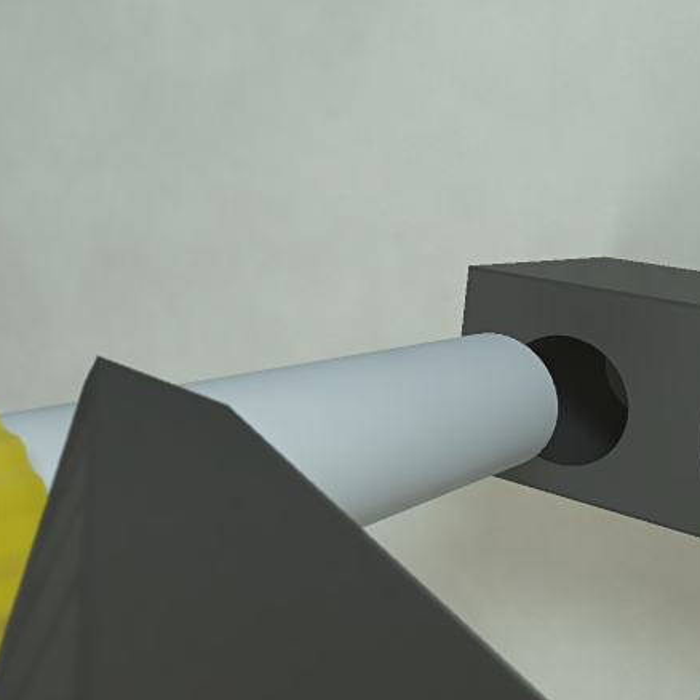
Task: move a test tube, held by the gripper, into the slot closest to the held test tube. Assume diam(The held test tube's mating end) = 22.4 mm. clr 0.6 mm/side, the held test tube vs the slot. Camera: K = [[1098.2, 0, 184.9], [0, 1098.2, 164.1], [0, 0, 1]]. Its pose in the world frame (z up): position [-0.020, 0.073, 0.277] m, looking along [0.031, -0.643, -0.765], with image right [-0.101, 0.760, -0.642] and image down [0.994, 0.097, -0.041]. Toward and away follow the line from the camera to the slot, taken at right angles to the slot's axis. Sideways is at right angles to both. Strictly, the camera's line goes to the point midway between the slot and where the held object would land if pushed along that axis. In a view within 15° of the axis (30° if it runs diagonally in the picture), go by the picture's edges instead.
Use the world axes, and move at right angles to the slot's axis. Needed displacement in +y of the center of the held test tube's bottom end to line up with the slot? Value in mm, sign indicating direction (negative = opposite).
+4

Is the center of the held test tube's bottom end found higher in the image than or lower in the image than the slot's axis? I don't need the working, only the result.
Higher

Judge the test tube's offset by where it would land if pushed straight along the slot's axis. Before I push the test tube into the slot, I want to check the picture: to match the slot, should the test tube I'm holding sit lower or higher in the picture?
lower

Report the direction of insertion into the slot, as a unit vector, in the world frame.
[0.00, 0.00, -1.00]

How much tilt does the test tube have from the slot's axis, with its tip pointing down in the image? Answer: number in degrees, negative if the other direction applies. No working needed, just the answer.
0

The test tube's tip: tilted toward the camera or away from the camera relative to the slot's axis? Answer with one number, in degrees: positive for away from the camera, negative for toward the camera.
0

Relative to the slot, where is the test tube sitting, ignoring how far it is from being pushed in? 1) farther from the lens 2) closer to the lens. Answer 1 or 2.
1

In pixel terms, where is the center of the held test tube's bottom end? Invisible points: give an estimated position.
(495, 398)

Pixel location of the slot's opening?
(562, 400)

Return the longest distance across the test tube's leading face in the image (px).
123

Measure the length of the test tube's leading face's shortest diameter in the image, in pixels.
108

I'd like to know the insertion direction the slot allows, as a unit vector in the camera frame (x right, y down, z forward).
[0.64, 0.04, 0.77]

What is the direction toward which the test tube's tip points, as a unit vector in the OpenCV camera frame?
[0.64, 0.05, 0.77]

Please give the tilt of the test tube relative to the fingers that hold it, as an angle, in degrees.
44

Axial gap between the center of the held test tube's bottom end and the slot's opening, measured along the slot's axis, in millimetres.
21 mm

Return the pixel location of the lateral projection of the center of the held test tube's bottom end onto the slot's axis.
(516, 415)

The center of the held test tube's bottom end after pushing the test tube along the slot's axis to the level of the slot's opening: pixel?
(542, 385)

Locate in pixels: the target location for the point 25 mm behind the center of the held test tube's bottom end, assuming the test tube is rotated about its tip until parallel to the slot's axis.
(425, 418)
